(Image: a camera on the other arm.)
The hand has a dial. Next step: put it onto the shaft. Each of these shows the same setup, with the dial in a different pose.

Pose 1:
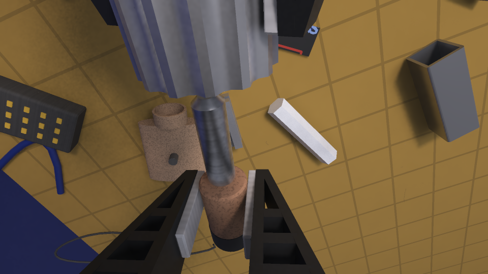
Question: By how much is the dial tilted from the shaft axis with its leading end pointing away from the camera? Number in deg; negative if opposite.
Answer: 0

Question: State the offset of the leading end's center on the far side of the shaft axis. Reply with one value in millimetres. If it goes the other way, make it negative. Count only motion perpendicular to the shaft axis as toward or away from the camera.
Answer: 0.4

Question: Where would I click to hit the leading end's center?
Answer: (208, 63)

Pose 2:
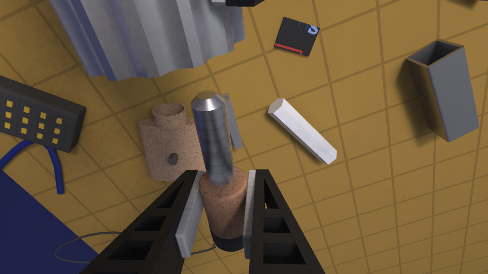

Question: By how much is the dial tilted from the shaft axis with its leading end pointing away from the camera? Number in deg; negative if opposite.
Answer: -2

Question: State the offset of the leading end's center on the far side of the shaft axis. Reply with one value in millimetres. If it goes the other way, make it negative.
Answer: -2.4

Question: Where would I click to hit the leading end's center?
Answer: (167, 46)

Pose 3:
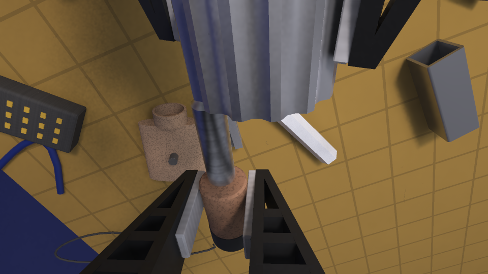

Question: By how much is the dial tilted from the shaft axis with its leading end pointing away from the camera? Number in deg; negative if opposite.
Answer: 0

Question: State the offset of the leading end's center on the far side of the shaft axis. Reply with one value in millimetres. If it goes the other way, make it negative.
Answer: -3.1

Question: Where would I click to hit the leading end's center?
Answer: (261, 82)

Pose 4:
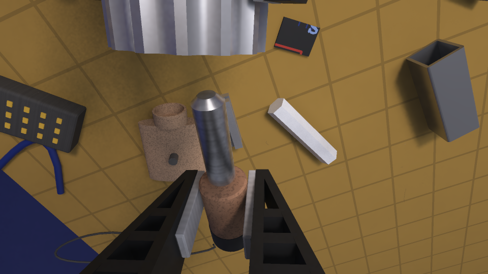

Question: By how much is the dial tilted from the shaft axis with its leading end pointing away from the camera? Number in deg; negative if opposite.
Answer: -14

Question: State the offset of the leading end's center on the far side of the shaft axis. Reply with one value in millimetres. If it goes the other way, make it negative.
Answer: -0.8

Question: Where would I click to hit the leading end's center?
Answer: (190, 48)

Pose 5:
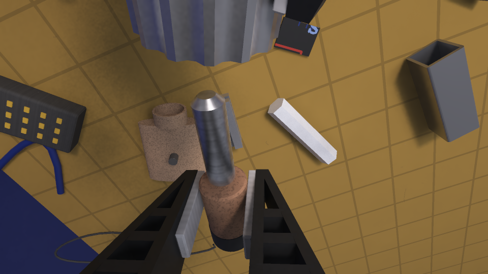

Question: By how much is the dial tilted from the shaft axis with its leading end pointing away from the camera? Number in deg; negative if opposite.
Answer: 12

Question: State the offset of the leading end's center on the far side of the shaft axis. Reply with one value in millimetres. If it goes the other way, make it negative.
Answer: 3.9

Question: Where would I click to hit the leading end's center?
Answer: (208, 25)

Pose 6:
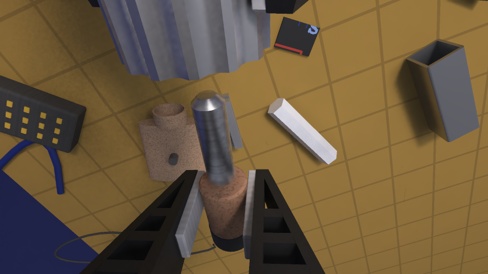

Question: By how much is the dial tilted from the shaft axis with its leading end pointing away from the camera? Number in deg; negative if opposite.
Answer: 0

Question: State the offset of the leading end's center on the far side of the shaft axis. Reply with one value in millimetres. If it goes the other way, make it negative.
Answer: 0.0

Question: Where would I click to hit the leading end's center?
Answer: (197, 48)

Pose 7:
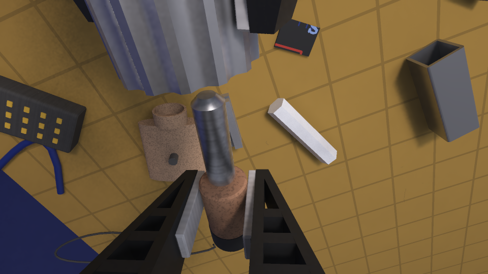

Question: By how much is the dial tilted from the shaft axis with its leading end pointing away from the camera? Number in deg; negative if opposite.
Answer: 0

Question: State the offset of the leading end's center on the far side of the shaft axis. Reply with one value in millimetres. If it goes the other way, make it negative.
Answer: 1.5

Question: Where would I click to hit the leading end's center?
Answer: (190, 60)
